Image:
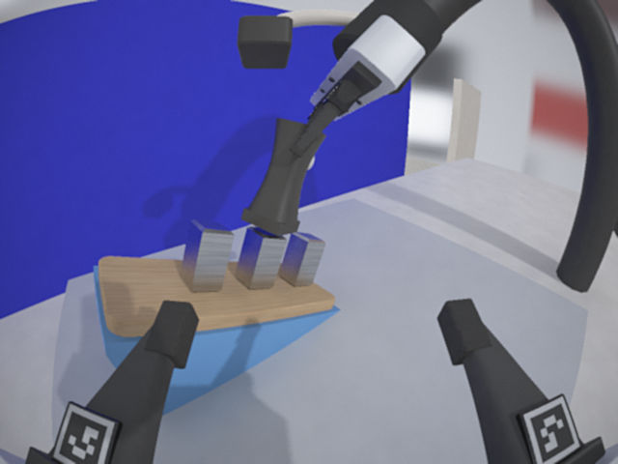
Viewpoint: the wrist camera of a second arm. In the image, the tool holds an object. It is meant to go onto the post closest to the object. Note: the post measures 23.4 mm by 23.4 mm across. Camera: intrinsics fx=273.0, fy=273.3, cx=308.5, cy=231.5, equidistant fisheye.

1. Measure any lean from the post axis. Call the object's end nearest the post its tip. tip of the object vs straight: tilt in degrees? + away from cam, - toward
+2°
